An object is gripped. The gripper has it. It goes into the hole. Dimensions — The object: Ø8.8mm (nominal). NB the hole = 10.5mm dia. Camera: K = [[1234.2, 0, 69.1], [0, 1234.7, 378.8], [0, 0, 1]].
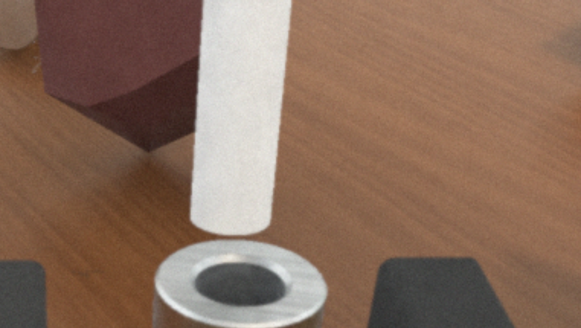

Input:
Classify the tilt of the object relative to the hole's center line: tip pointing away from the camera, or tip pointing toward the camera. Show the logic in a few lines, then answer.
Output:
If it were straight, the object would be seen about 62° from end-on
It's seen about 66° from end-on
Its tail end leans 66 - 62 = 4° away from the camera, so its tip points toward the camera
Final answer: Toward
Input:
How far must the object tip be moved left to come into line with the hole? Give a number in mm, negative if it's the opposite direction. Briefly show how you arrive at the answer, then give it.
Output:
Tip at (230, 218), hole at (240, 279)
Gap along the axis ≈ 7.6 mm
Pushed straight in, it lands at (224, 277)
Its miss has a component of 16.1 px left
Scale that way ≈ 8.8 px/mm
Offset = 16.1 / 8.8 = 1.8 mm
Final answer: -1.8
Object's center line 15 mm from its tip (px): (240, 86)
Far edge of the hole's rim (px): (242, 257)
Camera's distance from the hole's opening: 14.3 cm
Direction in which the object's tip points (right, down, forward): [-0.01, 0.85, 0.52]
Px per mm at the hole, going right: 8.8
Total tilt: 4°
